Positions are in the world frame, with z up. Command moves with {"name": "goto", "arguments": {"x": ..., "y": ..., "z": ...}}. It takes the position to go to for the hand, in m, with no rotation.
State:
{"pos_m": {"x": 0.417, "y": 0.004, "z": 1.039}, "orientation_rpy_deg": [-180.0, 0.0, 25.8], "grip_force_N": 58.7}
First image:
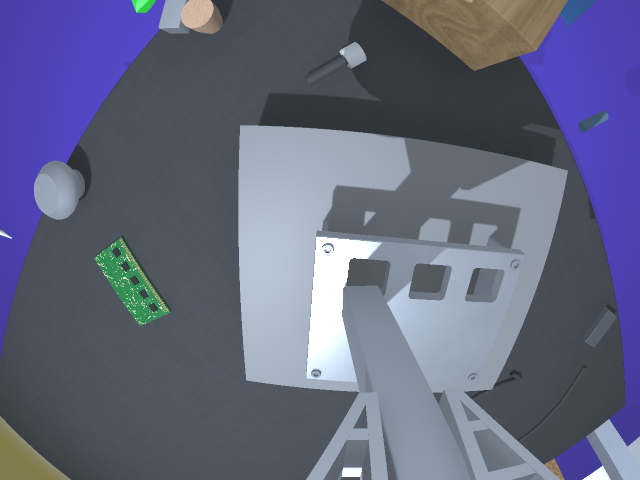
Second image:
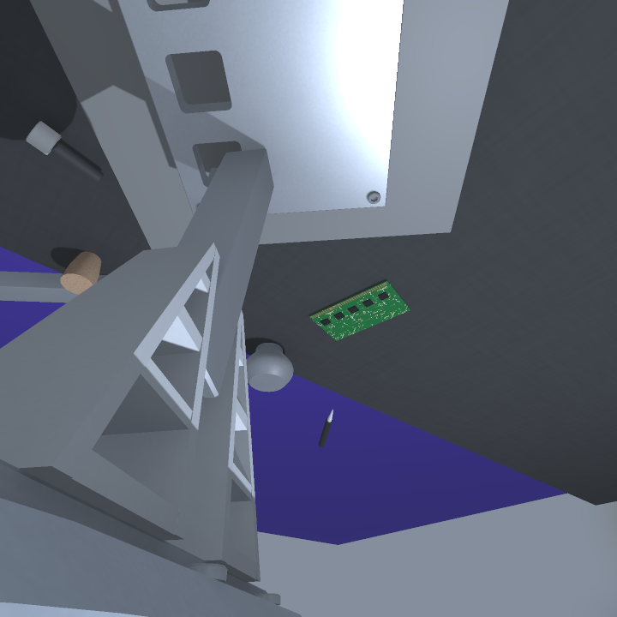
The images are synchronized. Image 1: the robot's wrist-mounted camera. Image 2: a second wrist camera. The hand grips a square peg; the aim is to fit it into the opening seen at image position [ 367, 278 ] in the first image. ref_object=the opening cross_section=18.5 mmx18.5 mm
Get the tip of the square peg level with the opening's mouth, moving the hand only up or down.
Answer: {"name": "goto", "arguments": {"x": 0.417, "y": 0.004, "z": 1.038}}
